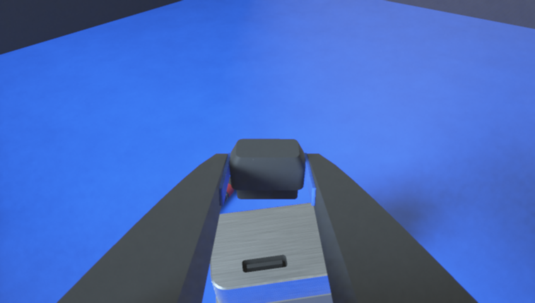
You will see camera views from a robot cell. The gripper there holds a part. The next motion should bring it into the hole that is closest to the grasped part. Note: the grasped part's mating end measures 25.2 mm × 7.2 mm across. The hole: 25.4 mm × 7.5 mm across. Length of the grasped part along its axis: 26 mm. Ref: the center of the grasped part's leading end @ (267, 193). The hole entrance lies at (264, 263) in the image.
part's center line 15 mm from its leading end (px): (267, 167)
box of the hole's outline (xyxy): [241, 255, 287, 272]
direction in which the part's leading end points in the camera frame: [0.00, 0.74, 0.68]
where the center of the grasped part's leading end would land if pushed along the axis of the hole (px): (267, 264)
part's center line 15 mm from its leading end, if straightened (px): (267, 171)
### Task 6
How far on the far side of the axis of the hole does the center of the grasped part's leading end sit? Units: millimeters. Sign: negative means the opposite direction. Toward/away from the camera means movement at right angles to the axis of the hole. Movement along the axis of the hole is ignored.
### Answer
-0.3
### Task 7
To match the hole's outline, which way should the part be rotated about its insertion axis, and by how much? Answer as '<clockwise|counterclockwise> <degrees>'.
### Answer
counterclockwise 8
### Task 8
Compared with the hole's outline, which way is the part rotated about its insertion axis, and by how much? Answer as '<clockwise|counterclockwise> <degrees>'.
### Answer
clockwise 8
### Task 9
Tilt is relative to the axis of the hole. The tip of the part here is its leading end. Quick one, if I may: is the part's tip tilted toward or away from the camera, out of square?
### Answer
Toward
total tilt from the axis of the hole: 8°
